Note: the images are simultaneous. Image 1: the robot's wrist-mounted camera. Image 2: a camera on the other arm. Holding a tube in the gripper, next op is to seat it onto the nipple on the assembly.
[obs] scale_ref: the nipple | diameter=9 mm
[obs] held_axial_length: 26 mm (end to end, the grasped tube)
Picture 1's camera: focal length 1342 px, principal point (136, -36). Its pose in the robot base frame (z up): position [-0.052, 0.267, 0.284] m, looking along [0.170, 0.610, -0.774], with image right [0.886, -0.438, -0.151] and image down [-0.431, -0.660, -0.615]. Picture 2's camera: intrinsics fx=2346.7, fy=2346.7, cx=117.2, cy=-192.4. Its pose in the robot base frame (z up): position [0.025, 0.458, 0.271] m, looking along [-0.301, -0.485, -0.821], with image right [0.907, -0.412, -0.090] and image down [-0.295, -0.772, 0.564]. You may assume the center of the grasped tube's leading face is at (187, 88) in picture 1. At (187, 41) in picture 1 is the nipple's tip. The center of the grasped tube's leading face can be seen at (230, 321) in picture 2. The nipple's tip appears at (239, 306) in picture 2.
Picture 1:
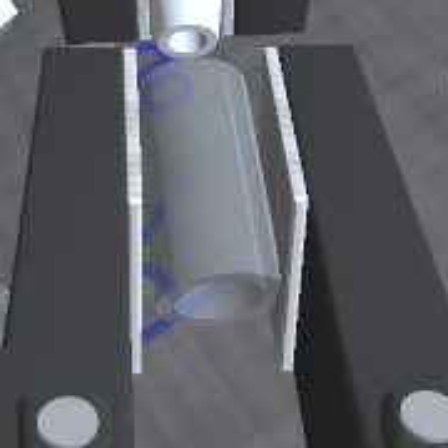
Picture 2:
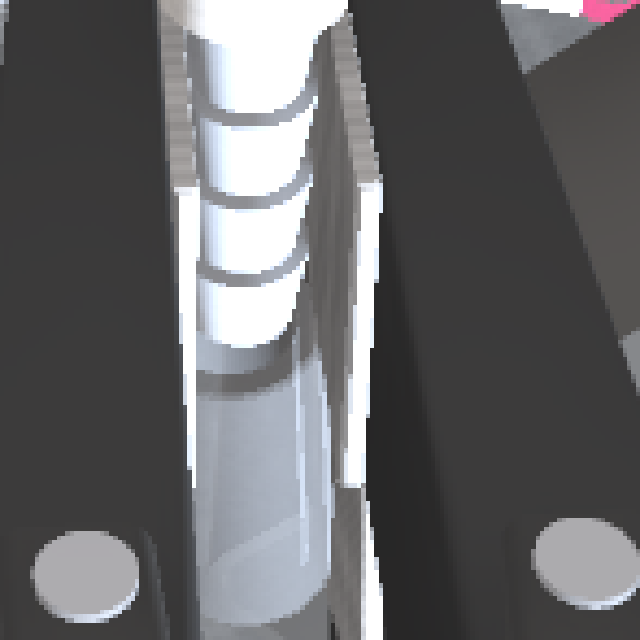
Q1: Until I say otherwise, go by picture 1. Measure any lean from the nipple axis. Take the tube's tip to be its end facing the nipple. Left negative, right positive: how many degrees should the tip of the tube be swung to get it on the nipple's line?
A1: 4°
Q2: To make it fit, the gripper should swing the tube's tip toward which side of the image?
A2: Right
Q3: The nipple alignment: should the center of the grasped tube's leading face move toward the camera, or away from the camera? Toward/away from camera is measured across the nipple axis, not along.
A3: toward
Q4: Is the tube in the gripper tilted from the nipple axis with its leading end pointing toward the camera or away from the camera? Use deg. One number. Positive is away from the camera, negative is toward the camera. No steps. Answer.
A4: 0
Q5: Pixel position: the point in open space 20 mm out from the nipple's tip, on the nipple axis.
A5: (199, 199)
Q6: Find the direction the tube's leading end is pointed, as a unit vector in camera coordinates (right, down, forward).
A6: [-0.11, -0.79, 0.60]
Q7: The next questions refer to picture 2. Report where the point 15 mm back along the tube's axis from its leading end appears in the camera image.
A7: (240, 459)
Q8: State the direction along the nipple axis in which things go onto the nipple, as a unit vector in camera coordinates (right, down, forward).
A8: [-0.01, -0.81, -0.59]
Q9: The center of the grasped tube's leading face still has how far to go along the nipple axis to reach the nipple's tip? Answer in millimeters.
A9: 4.6 mm
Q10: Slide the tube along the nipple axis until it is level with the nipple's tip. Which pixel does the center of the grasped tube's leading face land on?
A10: (231, 275)
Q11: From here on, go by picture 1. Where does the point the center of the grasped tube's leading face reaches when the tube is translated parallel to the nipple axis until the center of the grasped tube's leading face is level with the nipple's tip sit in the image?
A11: (184, 54)
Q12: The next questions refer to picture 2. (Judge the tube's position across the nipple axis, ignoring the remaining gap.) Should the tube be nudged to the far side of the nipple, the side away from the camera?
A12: No
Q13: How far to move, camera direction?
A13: 2.7 mm toward the camera.
